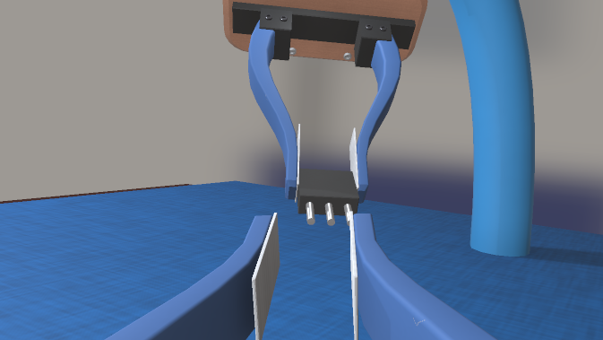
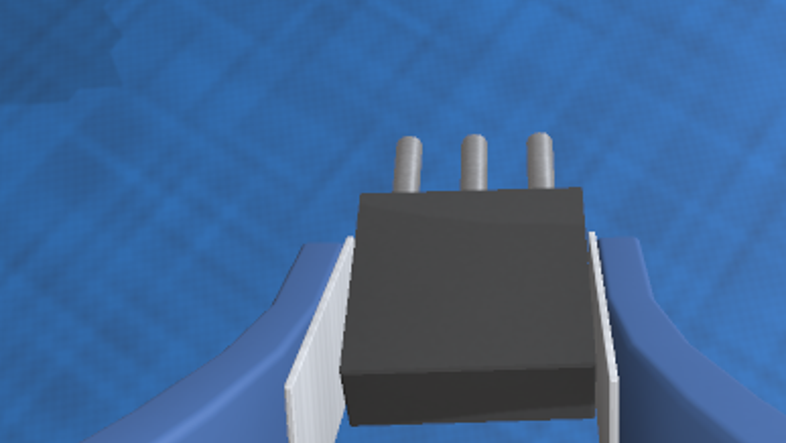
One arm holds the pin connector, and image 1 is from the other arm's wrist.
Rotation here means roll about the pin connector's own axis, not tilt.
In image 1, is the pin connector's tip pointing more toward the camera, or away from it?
Toward
